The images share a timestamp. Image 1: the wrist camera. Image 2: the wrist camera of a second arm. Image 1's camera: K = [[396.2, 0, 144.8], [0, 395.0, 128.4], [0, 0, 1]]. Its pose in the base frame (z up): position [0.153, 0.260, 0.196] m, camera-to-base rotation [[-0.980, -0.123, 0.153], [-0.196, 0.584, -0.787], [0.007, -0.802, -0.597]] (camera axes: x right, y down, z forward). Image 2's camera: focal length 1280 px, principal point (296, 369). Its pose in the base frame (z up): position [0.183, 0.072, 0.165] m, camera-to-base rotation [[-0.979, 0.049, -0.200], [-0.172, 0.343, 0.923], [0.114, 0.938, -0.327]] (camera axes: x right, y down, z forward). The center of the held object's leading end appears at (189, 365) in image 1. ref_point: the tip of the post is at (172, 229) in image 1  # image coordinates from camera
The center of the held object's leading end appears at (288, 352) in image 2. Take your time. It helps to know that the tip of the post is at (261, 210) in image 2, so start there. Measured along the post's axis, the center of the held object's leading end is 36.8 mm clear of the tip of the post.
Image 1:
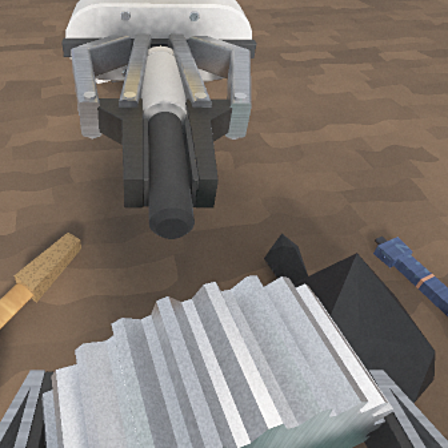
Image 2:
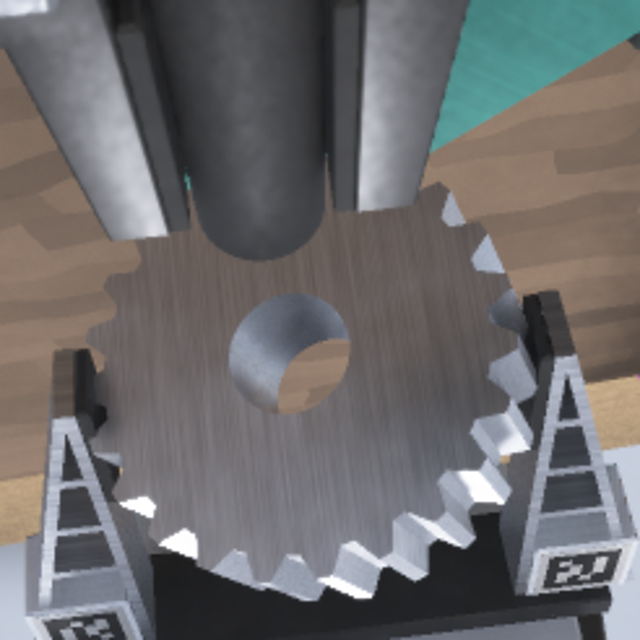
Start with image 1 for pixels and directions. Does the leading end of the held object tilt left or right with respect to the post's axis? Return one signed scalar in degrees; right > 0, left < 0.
-16.0

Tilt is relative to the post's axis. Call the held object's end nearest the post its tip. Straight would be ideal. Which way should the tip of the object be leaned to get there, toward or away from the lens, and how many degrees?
Away from the lens, 1.9°

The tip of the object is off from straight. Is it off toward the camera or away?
toward

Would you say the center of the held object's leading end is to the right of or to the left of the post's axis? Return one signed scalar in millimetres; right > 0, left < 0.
1.5

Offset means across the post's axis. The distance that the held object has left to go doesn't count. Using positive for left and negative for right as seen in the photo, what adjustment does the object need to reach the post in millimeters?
+1.5 mm

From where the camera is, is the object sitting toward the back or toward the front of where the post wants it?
front

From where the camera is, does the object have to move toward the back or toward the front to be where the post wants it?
back
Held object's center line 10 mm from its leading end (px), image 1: (209, 421)
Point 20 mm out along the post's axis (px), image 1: (177, 295)
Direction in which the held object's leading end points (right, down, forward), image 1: [-0.28, -0.58, 0.77]
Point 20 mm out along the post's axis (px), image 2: (270, 286)
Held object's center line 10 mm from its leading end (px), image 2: (311, 374)
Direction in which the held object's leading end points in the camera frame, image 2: [-0.30, -0.28, -0.91]
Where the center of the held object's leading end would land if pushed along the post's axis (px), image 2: (276, 228)
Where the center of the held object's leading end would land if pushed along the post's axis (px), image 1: (177, 223)

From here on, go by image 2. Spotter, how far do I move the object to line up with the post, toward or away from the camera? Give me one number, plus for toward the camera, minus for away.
-2.3 mm

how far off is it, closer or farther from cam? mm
closer, 2.3 mm
